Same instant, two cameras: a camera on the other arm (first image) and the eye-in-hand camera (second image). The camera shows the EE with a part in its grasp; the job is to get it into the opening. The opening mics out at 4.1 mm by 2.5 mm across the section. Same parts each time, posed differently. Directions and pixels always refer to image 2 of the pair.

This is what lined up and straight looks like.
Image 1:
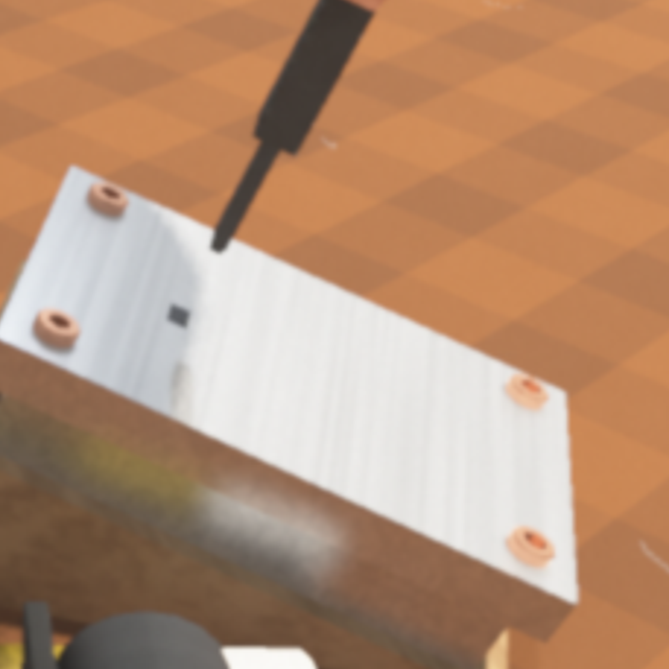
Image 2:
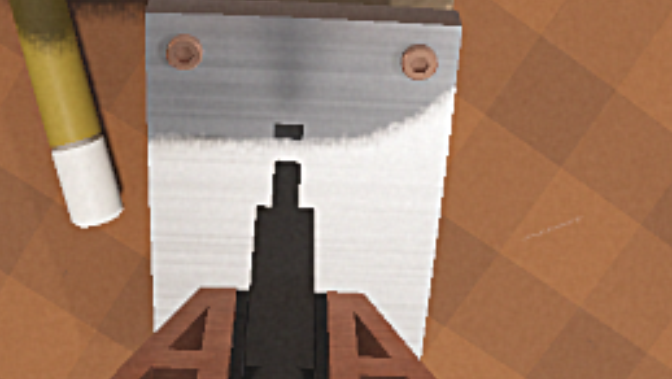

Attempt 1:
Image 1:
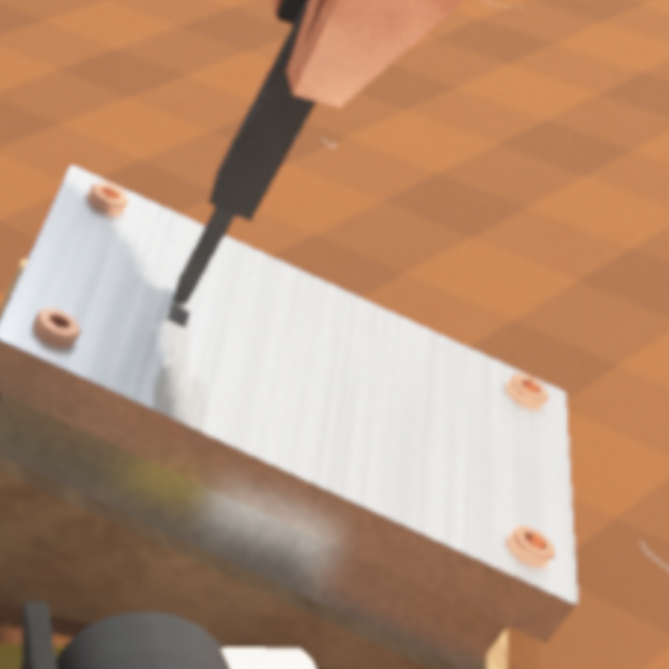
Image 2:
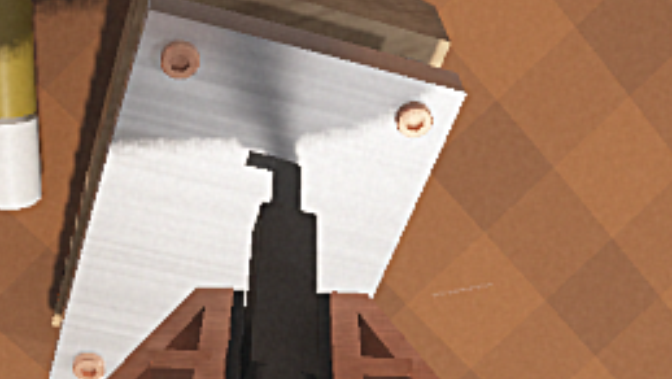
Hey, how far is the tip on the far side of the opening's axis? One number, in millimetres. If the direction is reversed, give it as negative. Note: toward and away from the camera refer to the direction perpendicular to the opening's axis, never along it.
0.8

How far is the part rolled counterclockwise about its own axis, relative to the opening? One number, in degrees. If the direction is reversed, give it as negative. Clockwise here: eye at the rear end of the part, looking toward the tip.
2

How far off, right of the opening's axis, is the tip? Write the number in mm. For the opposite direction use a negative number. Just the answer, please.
3.4

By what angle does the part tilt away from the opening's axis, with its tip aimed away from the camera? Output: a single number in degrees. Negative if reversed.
3

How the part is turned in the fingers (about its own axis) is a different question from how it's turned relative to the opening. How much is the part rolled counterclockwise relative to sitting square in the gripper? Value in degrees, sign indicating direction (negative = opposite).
-14
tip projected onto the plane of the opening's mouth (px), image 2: (287, 163)
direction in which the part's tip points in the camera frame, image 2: [0.00, -0.57, 0.82]

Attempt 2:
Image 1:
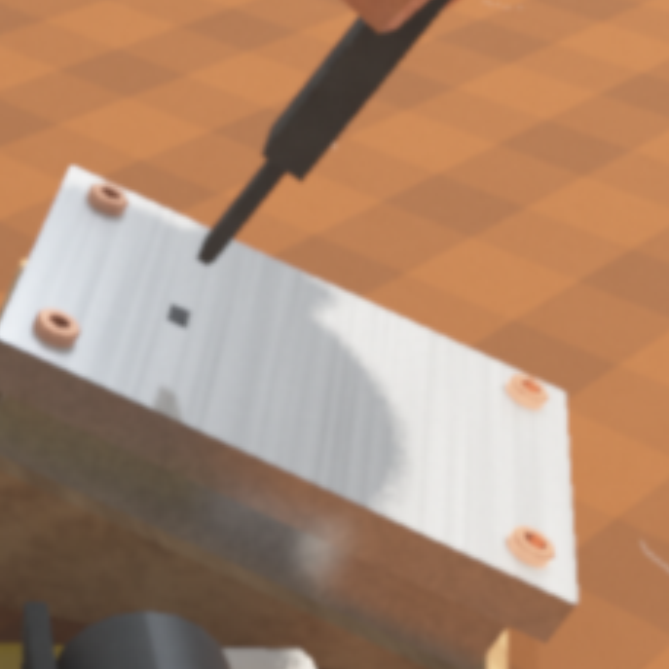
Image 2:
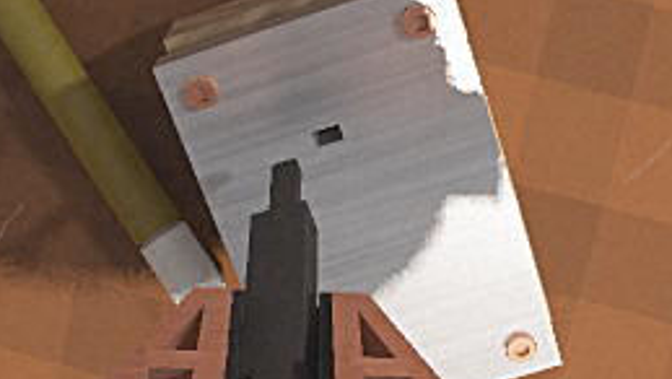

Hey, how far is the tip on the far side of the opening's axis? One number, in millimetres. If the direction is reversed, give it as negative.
1.1

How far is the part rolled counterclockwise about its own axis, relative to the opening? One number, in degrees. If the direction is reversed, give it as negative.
-1

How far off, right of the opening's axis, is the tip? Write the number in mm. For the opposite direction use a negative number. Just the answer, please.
-5.3

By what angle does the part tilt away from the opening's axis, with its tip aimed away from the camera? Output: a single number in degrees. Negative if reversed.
-9

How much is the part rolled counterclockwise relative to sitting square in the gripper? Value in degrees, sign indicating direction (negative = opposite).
21
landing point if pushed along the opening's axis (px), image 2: (290, 139)
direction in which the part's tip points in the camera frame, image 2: [0.00, -0.57, 0.82]

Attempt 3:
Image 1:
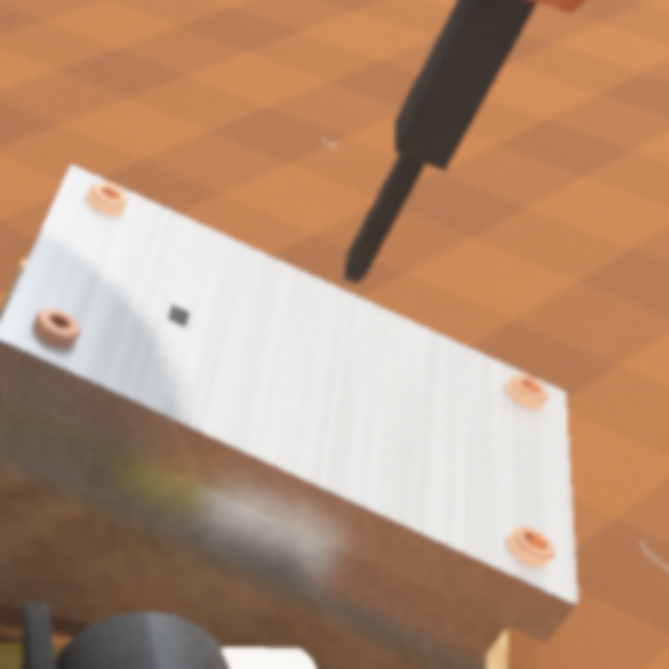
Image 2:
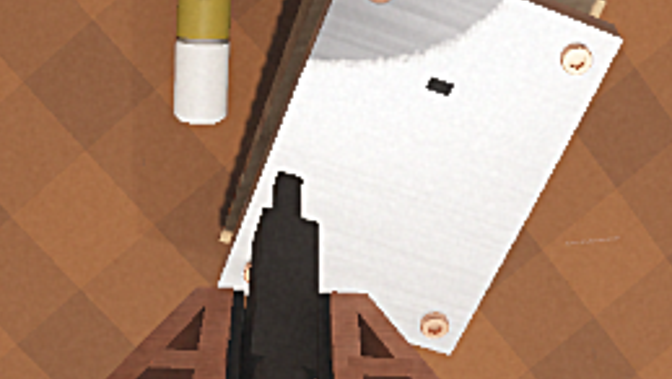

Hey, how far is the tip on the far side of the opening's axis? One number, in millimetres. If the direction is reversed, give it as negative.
0.6

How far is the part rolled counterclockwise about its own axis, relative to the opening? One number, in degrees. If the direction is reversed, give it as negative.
2

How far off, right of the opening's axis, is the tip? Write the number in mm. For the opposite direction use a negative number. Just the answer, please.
-22.8

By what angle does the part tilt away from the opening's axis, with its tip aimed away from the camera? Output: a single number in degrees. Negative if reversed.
3

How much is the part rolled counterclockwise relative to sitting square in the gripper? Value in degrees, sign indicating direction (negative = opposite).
-15
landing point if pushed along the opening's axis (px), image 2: (291, 102)
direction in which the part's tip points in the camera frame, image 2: [0.00, -0.53, 0.85]

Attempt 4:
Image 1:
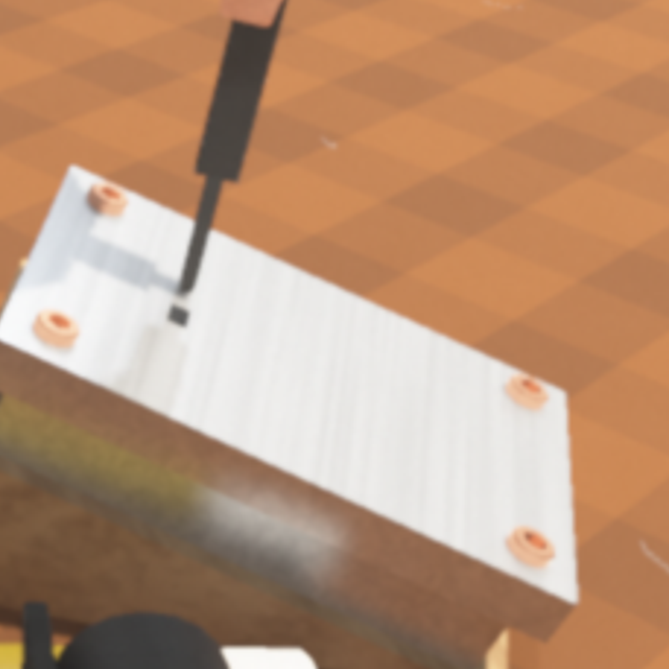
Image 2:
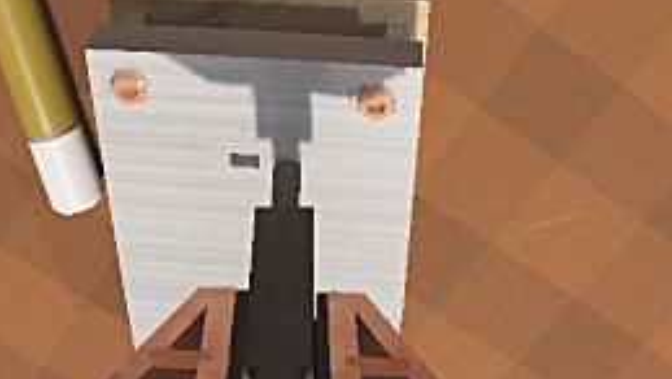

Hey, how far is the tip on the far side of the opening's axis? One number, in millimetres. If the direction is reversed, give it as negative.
-1.1

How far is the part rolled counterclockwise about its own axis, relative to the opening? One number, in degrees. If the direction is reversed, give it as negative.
2

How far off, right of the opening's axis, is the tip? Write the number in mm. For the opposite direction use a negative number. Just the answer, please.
5.8

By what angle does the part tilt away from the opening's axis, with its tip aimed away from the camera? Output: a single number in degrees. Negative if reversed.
13

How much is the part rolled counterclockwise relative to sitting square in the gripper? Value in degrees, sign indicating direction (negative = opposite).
4
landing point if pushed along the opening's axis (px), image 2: (287, 162)
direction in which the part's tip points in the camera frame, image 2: [0.00, -0.57, 0.82]

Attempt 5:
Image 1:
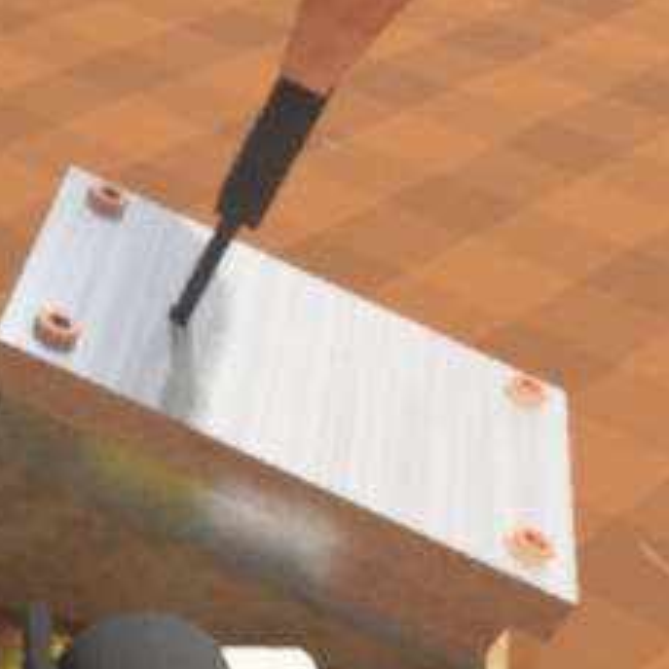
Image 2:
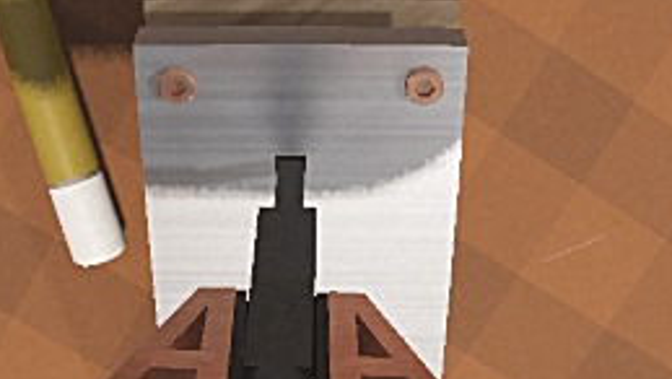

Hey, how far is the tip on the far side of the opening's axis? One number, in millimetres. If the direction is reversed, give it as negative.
0.1

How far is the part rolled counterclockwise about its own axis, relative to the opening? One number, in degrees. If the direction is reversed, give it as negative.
0

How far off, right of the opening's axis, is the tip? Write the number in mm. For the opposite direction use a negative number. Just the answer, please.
0.1

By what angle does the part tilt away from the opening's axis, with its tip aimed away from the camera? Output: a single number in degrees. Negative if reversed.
0

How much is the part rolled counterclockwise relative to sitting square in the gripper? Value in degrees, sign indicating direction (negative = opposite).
3
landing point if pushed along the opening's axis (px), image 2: (291, 164)
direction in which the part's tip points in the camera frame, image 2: [0.01, -0.57, 0.82]
